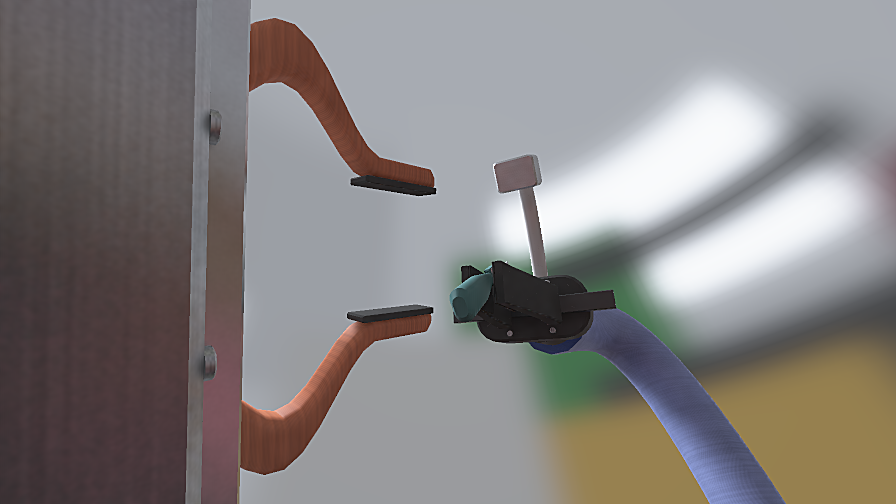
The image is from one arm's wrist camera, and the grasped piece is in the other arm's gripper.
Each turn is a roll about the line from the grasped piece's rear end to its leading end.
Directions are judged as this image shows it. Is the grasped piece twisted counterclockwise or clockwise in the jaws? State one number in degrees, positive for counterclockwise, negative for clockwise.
10
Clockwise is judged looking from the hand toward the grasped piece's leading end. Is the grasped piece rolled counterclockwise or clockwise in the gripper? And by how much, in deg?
Clockwise, 10 degrees
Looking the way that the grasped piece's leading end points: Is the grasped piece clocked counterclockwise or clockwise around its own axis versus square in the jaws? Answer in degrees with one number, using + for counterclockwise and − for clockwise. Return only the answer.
-10
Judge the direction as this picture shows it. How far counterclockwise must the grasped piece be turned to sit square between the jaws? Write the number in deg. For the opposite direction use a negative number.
-10
